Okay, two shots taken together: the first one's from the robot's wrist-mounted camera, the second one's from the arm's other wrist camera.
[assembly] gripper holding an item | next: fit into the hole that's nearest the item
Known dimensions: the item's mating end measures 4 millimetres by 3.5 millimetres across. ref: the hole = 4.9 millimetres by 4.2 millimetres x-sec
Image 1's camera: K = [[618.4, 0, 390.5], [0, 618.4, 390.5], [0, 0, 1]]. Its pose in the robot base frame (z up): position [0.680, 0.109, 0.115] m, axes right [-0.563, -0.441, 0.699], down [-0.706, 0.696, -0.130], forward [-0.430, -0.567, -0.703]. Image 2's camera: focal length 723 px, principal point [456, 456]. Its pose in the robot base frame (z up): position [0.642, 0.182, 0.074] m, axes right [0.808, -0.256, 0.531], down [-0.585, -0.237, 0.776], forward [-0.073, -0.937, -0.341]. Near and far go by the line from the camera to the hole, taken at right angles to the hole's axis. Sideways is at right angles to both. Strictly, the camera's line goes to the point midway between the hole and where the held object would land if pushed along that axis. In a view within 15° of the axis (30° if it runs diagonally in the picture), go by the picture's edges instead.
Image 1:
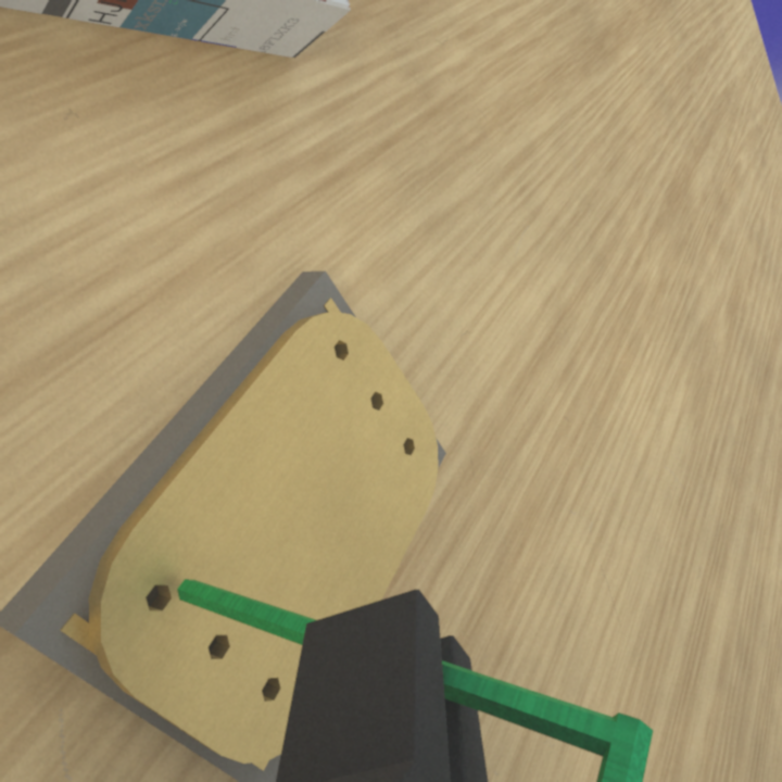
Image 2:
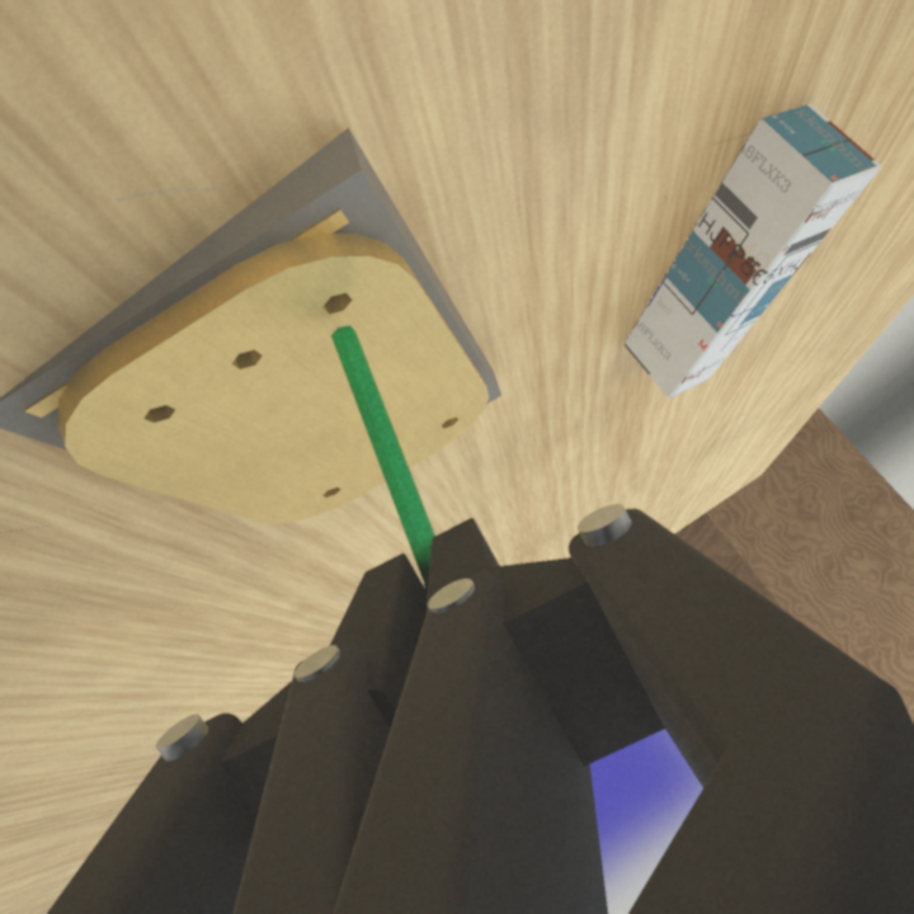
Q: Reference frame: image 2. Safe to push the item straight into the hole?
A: Not yet. Swing the item's tail end 5.1 deg right, pivoting on its tip. Move the item 1.2 mm right and 3.5 mm toward the camera. Then push it straight in.
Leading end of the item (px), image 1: [186, 589]
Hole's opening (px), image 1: [158, 597]
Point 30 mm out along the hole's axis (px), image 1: [270, 634]
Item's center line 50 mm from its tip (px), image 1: [431, 675]
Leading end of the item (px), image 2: [342, 331]
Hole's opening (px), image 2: [337, 303]
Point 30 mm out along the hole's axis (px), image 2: [423, 473]
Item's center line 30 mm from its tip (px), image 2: [410, 508]
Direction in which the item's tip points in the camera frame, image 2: [-0.36, -0.87, 0.32]
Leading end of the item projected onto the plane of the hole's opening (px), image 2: [336, 318]
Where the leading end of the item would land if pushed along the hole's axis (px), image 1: [178, 587]
